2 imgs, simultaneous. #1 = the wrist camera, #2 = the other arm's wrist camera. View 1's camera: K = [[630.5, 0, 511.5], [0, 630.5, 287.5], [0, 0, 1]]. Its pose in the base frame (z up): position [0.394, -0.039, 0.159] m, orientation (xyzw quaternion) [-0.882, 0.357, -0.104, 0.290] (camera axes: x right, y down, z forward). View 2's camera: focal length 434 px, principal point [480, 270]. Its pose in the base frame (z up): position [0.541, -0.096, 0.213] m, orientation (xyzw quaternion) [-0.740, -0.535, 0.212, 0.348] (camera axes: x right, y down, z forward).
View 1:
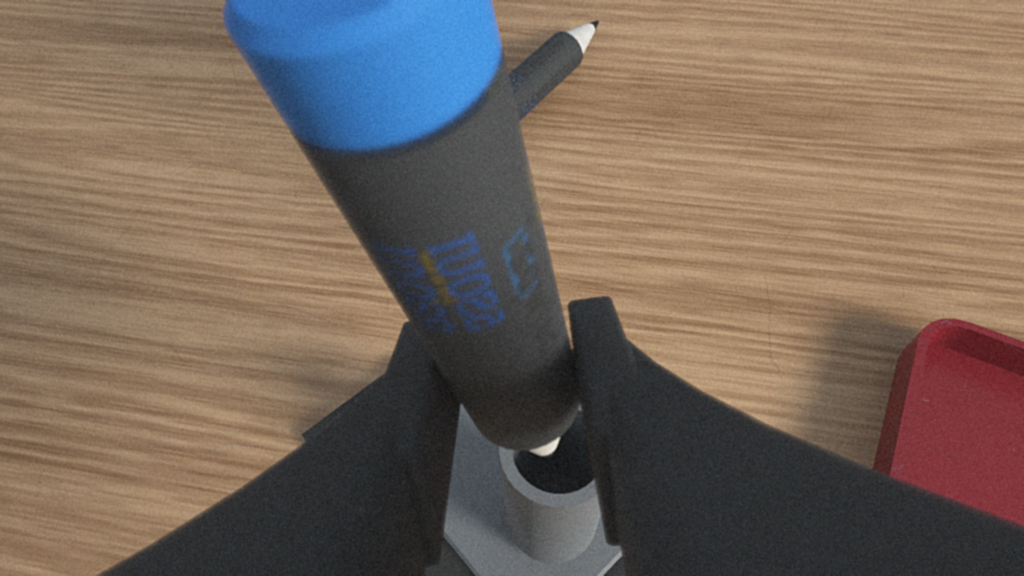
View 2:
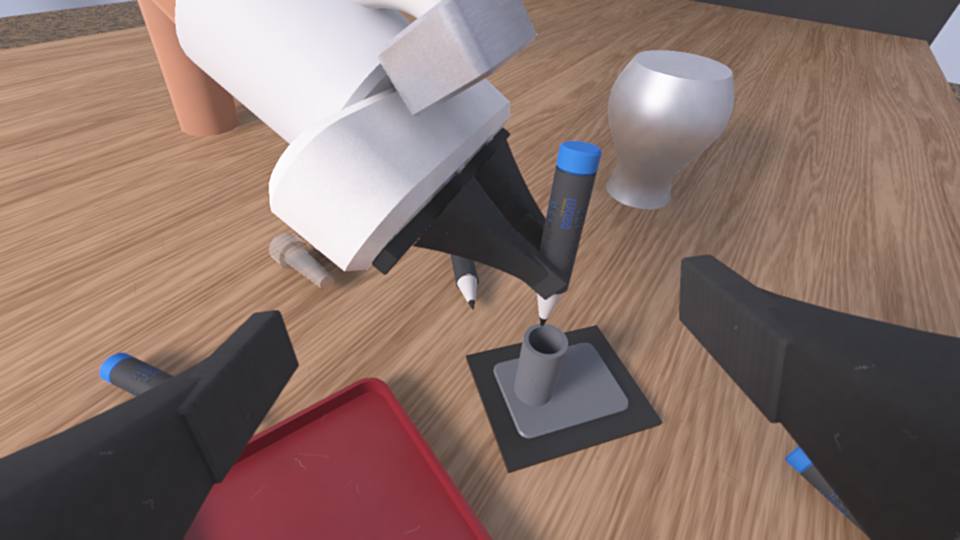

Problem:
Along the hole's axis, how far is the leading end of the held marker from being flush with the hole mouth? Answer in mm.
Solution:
6.8 mm
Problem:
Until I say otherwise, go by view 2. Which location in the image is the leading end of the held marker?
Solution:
[541, 325]
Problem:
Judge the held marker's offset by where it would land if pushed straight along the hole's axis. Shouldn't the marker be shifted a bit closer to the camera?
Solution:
Yes
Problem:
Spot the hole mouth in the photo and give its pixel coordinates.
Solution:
[545, 340]
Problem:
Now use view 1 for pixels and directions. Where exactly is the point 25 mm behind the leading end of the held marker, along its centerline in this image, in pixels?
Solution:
[523, 393]
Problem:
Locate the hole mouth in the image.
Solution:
[558, 447]
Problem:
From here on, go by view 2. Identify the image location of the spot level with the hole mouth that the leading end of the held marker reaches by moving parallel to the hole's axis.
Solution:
[539, 334]
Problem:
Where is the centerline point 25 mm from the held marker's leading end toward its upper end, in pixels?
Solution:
[551, 282]
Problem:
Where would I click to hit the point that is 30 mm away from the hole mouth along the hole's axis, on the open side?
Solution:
[556, 297]
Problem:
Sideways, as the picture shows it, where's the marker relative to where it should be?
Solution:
Too far left
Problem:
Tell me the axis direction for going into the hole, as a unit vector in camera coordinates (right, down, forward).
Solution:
[-0.06, 0.74, 0.67]
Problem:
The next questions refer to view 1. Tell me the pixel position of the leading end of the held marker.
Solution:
[548, 453]
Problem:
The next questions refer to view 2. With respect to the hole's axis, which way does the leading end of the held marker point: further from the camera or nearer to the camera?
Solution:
nearer
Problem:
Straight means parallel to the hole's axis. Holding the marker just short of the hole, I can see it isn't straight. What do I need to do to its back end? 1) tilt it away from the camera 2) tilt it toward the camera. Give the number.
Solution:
2
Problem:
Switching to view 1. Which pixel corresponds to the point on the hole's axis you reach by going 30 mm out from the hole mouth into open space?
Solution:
[565, 368]
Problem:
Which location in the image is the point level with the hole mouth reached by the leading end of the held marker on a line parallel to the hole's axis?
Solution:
[547, 467]
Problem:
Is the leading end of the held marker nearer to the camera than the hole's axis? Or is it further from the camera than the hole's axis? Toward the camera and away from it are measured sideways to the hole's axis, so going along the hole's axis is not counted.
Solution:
nearer
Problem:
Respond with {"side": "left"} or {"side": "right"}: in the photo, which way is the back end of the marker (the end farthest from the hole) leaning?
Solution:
{"side": "left"}
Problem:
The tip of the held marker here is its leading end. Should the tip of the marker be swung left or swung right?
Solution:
It should be swung left.
